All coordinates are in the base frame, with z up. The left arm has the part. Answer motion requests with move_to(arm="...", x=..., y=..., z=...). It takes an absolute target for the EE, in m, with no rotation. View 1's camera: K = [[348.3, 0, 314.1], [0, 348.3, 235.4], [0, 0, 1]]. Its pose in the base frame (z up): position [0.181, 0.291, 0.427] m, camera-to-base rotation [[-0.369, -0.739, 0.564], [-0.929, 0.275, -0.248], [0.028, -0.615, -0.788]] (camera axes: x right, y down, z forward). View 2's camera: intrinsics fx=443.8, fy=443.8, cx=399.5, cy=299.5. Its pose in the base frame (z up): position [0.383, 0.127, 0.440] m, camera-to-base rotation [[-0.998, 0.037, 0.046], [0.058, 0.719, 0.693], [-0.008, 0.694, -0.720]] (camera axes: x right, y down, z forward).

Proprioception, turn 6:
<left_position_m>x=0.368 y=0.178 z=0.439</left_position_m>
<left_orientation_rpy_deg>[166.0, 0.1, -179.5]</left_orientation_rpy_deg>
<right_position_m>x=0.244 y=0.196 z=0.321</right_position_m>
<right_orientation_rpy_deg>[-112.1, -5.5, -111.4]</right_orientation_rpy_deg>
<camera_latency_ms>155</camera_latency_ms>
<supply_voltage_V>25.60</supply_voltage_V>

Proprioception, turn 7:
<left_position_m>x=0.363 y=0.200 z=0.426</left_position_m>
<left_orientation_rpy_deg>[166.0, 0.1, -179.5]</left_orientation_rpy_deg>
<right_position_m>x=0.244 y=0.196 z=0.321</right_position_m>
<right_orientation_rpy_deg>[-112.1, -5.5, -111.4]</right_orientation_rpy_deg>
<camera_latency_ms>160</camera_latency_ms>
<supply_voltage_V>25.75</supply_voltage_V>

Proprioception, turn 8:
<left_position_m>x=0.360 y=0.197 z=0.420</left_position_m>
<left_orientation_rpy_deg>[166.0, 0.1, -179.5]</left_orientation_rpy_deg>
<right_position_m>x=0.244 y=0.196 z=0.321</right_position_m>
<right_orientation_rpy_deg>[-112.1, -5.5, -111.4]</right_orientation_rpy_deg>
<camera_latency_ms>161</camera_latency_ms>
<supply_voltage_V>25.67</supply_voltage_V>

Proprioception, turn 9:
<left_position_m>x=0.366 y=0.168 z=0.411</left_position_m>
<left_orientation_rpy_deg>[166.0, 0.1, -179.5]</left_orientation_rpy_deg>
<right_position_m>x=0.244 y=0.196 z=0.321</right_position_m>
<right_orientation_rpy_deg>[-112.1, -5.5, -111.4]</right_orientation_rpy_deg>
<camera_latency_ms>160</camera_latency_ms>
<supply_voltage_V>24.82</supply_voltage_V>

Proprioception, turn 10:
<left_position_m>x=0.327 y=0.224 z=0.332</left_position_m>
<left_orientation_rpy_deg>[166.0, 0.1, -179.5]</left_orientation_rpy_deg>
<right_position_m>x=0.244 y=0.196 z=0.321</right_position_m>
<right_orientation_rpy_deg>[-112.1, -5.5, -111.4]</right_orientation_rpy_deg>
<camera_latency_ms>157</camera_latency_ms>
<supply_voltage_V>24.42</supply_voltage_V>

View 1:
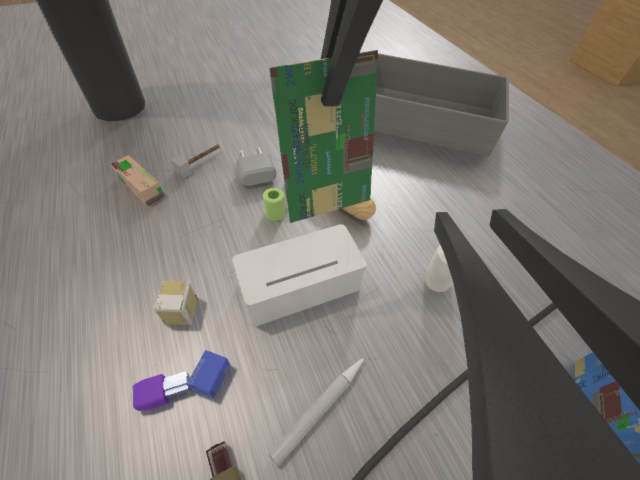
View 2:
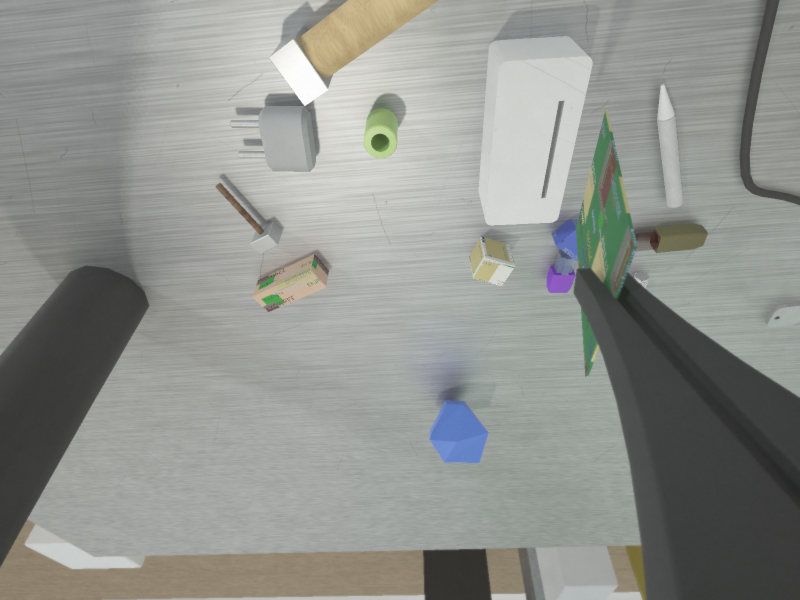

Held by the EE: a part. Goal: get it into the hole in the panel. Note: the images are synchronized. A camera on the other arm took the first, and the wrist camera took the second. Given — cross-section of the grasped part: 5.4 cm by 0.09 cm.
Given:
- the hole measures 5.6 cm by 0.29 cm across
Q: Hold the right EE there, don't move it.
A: move_to(arm="right", x=0.244, y=0.196, z=0.321)
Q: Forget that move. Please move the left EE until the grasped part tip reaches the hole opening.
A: move_to(arm="left", x=0.326, y=0.243, z=0.273)
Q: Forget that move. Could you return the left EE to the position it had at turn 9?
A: move_to(arm="left", x=0.366, y=0.168, z=0.411)
